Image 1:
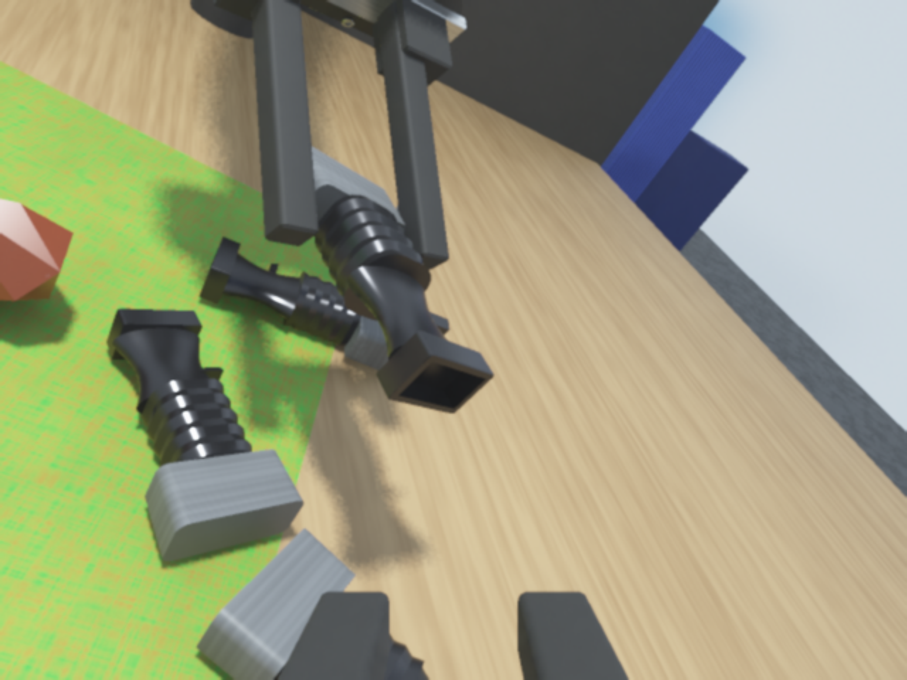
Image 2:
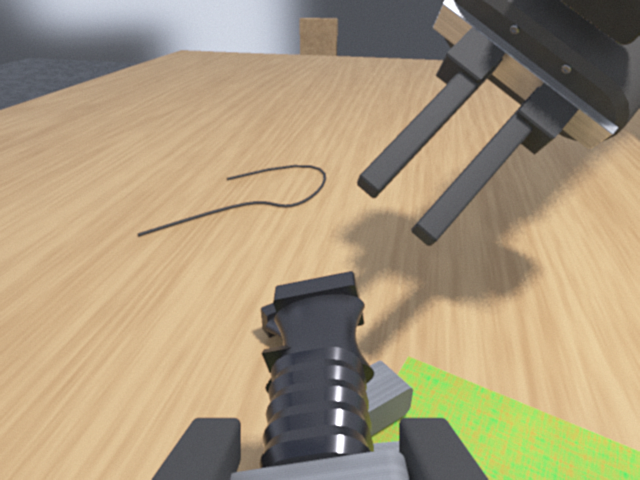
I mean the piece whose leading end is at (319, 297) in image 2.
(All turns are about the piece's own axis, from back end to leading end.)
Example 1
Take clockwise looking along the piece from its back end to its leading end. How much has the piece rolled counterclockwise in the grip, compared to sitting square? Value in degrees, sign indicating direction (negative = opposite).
+13

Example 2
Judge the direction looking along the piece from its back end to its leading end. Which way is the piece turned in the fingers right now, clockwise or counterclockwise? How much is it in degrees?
Counterclockwise, 13 degrees
